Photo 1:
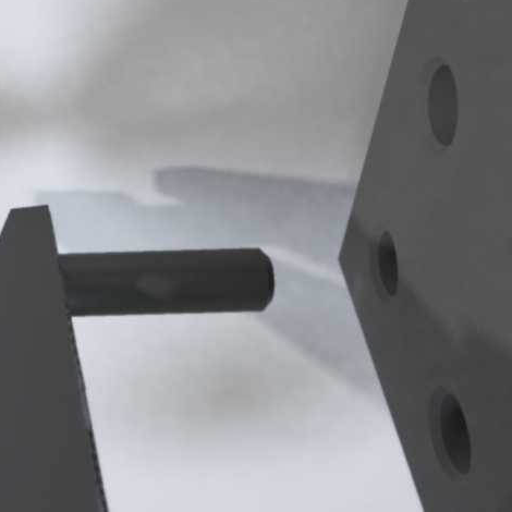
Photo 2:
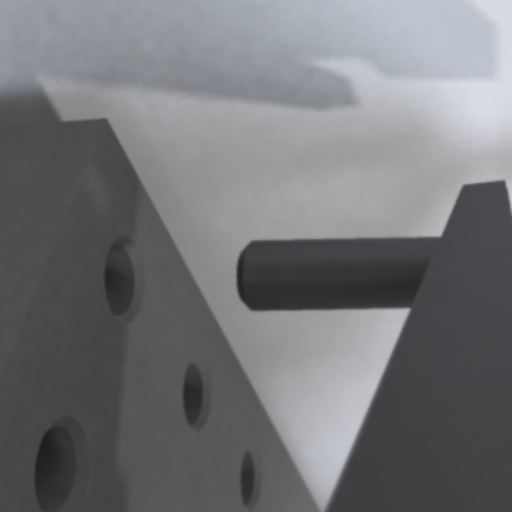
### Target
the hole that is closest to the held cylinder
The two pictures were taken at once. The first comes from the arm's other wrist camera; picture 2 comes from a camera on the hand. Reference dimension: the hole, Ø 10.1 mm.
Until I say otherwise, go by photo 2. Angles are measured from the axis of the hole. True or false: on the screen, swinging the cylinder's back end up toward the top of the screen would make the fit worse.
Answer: False
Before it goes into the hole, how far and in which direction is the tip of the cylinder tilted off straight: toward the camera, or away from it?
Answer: 3° toward the camera
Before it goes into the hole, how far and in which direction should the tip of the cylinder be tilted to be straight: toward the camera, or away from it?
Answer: 3° away from the camera
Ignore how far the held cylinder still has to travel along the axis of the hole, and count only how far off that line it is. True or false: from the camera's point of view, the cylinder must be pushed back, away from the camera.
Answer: True
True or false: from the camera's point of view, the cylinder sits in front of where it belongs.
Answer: True
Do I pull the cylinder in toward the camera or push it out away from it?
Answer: Push it out away from the camera, 1 mm.
